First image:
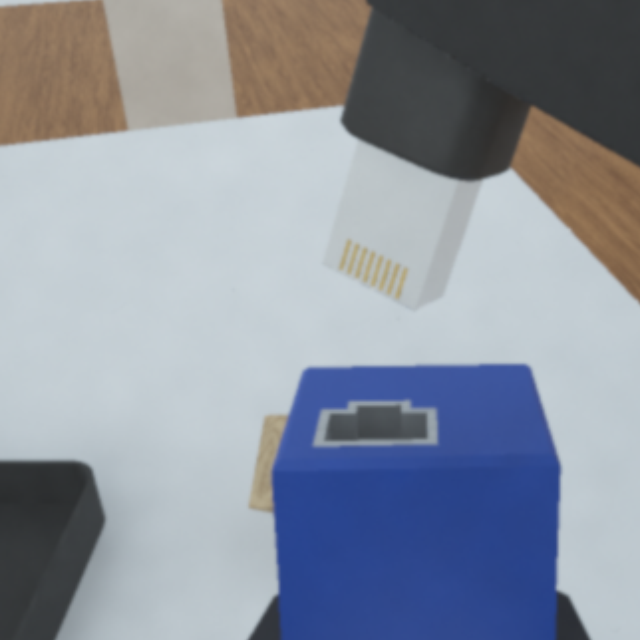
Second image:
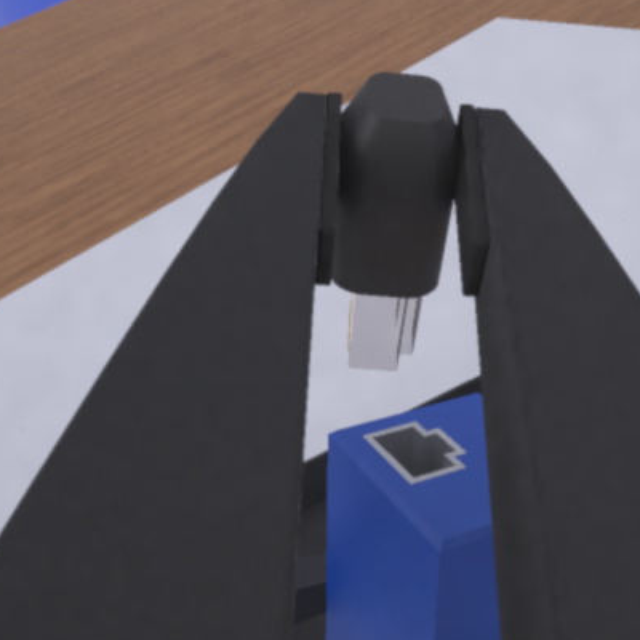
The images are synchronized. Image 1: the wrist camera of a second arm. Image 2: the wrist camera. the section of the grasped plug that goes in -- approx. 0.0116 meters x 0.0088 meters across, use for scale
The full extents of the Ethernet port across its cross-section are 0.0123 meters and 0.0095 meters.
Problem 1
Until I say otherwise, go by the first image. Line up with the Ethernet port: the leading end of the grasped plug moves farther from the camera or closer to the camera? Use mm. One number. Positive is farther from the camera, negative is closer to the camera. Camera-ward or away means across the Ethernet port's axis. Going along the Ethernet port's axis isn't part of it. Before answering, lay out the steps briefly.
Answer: The first image: tip at (382, 281), Ethernet port at (377, 426)
The second image: tip at (372, 340), Ethernet port at (413, 451)
Let g be the gap along the axis, d the offset away from the first image's camera, and s the offset to the right in the first image
s ≈ 1.0 mm
In the first image it looks 15.1 mm out along the axis: 0.89 g + 0.45 d = 15.1
In the second image it looks -6.4 mm across the axis (right is positive): 0.82 d + 0.58 s = -6.4
Solving: g = 21.3 mm, d = -8.5 mm
Answer: 8.5
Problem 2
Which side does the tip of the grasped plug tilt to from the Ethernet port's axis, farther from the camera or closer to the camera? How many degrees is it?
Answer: farther, 6°
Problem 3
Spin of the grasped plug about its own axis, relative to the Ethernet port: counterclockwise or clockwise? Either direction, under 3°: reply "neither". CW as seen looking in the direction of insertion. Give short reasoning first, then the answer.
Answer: Across its tip, its midline runs from (338, 259) to (428, 305)
Matched to the Ethernet port, that would run from (329, 266) to (435, 296)
So it's rolled about 28° clockwise
Answer: clockwise
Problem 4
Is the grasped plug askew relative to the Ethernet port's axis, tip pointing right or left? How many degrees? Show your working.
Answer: Tip at (382, 281)
20 mm back along its center line: (439, 102)
If it were straight, that would be at (378, 91)
The difference has a component of 60.0 px right
At about 10.06 px/mm, that's 60.0 / 10.06 = 6.0 mm
Its rear end leans asin(6.0 / 20) = 17° that way, so its tip points left
Answer: left, 17°
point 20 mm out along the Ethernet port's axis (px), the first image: (373, 269)
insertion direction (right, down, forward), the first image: [0.00, 0.96, 0.27]
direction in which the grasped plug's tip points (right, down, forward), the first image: [-0.31, 0.89, 0.33]
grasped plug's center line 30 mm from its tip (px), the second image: (396, 162)
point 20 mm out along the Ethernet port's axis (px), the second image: (419, 332)
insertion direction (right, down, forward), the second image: [-0.03, 0.91, 0.41]
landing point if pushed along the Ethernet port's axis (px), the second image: (368, 470)
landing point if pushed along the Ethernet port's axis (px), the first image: (387, 461)
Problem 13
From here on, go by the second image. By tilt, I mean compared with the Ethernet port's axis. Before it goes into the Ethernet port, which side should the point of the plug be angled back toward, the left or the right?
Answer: It should be angled back toward the right.
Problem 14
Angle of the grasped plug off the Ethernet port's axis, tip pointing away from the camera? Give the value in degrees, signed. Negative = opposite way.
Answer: 18
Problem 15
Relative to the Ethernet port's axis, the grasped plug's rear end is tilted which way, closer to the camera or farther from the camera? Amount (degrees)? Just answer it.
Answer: closer, 18°
